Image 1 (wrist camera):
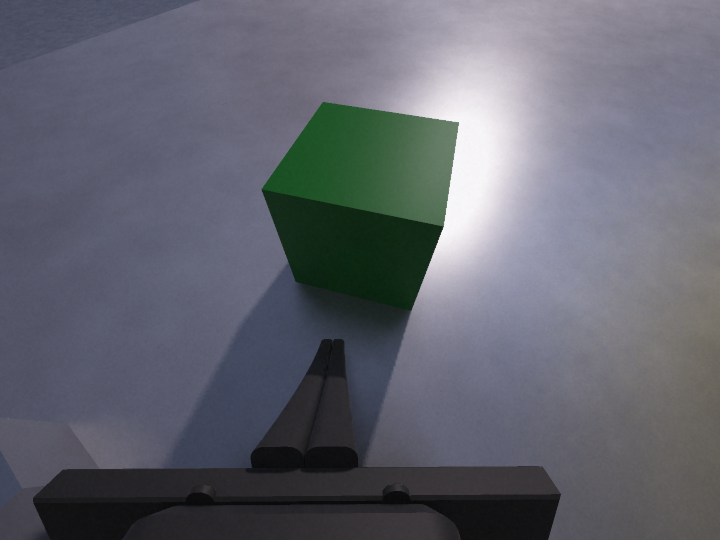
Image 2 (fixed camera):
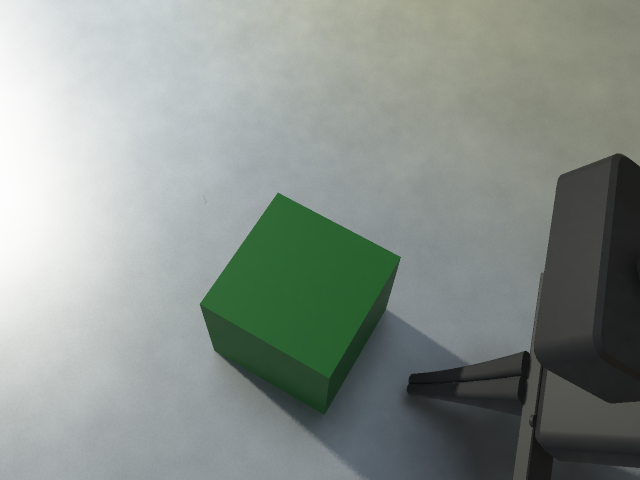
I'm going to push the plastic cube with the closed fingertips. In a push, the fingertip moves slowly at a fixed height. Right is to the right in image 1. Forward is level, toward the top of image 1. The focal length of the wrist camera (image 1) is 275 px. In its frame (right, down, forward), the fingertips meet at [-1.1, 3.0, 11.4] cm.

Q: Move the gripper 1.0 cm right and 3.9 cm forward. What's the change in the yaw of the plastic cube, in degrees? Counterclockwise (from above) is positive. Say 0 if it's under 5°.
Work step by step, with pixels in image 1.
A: The push goes from [333, 342] to [358, 265].
In image 1, it goes mostly up.
The center of mass is at [368, 210]. Projected to the push's height, it's at [367, 240].
The push's line passes through the center of mass.
Pushing up, through the center of mass, slides it with almost no turn.
Answer: 0
